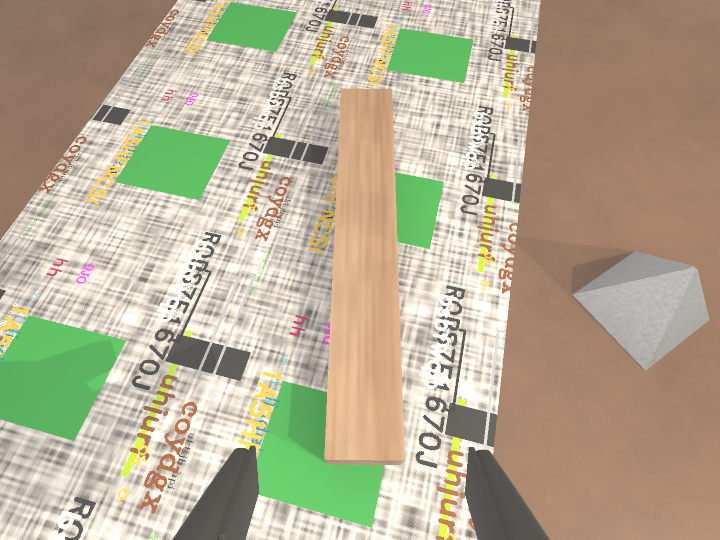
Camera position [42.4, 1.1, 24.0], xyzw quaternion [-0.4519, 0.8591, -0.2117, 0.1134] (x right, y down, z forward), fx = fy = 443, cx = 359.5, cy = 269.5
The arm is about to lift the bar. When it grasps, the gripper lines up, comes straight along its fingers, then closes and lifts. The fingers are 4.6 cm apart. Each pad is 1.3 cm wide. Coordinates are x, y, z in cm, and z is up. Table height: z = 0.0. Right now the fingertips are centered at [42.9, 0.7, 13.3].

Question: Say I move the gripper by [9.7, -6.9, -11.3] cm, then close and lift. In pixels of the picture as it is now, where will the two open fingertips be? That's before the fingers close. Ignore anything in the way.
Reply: [325, 255] and [405, 255]

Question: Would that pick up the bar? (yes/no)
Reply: yes
